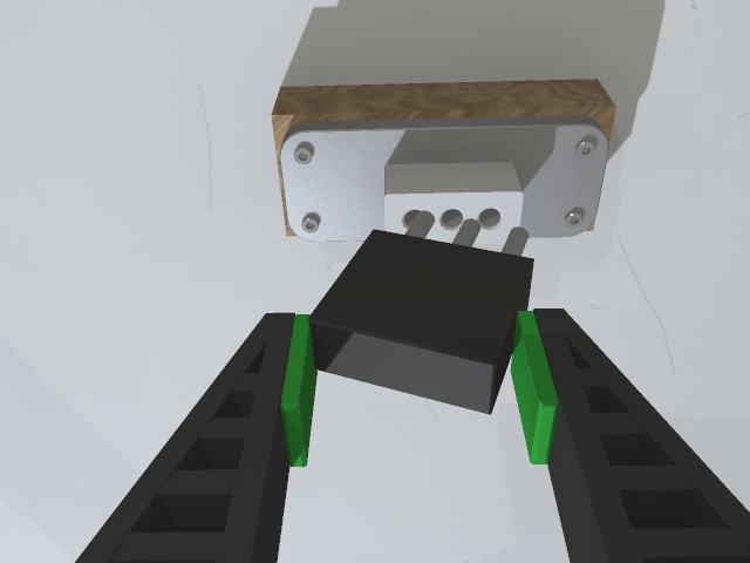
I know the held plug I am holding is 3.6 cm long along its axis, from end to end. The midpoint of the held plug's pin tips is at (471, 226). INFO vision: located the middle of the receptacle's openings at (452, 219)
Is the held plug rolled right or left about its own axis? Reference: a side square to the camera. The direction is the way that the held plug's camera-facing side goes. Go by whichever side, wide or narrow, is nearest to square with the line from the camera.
Left
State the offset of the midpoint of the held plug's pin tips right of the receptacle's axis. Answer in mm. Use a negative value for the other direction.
3.3
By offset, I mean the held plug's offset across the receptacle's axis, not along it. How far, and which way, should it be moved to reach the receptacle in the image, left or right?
3.3 mm left
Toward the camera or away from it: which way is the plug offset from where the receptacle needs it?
Toward
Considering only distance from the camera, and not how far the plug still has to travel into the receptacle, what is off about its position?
It is too close to the camera
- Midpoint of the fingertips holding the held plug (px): (413, 341)
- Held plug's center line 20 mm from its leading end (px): (435, 294)
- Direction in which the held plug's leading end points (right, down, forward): [0.37, -0.56, 0.75]
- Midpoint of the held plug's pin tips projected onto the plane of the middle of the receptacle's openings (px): (457, 152)
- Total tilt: 20.9°
